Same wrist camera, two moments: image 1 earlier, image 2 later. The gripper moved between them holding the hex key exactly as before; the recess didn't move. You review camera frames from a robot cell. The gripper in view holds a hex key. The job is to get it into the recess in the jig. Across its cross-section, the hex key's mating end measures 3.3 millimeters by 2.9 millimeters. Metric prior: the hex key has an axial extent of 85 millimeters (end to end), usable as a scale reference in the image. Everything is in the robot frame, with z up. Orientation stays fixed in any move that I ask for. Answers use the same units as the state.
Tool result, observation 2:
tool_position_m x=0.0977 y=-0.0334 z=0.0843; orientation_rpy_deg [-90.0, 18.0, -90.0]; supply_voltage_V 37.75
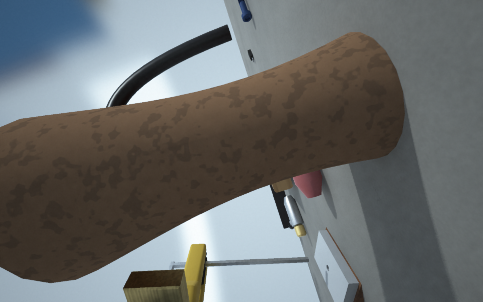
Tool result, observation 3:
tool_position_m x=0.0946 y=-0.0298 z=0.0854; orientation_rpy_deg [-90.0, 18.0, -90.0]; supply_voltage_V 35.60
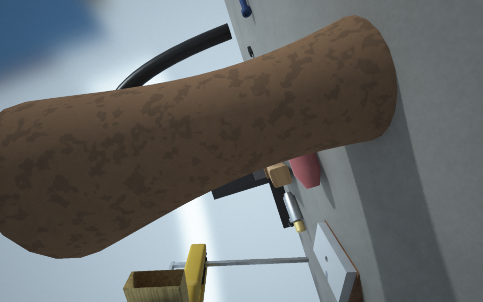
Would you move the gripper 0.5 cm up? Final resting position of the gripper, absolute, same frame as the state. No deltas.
x=0.0946 y=-0.0298 z=0.0904

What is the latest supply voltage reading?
35.60 V

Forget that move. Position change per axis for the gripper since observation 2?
x=-0.0031 y=0.0036 z=0.0011
